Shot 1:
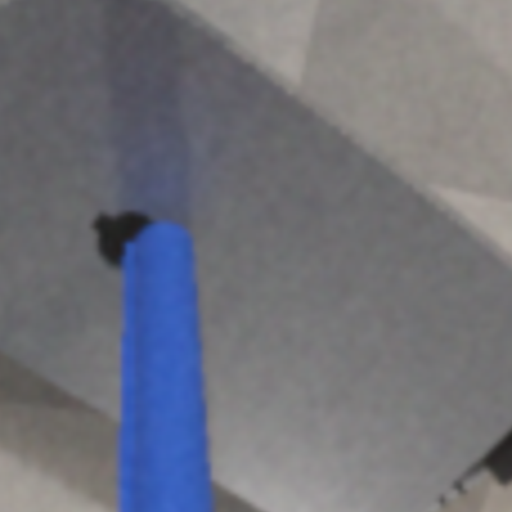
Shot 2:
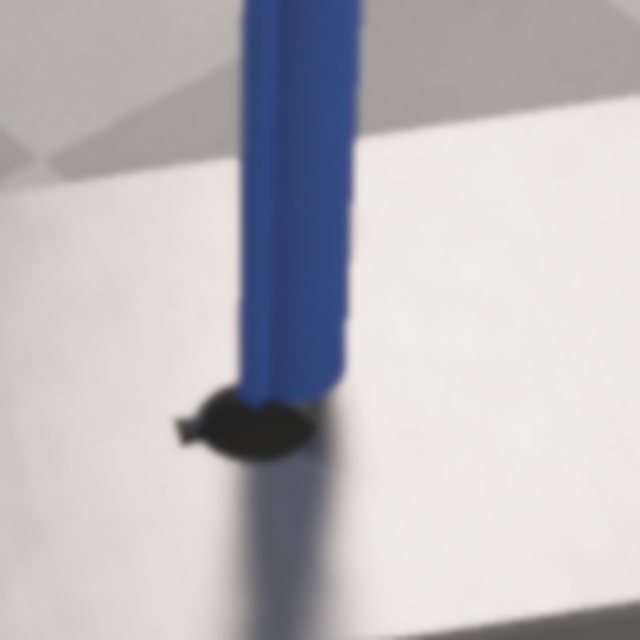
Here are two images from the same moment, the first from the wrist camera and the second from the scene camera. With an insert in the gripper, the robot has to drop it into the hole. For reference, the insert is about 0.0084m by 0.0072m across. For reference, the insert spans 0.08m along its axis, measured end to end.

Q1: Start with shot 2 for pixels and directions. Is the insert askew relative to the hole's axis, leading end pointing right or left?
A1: Left
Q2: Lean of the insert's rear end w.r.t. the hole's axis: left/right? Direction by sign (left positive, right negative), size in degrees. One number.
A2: -3
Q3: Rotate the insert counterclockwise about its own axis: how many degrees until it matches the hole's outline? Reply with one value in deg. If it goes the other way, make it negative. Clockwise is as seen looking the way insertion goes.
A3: -35
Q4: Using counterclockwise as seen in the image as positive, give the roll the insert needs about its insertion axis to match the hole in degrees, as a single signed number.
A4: -35
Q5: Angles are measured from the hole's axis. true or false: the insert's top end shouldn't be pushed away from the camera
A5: false
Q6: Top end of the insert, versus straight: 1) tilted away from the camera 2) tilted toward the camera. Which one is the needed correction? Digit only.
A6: 1
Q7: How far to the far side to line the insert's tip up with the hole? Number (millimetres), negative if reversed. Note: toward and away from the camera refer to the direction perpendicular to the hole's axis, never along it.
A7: -3
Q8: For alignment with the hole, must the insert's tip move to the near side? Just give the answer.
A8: Yes
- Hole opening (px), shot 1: (130, 243)
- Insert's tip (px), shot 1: (164, 248)
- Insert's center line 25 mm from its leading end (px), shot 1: (167, 350)
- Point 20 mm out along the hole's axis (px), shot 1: (127, 312)
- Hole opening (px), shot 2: (255, 420)
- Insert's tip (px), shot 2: (295, 364)
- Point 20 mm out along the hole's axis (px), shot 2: (245, 180)
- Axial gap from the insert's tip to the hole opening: 2 mm
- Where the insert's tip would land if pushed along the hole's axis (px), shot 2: (295, 388)
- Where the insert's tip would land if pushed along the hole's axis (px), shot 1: (164, 241)
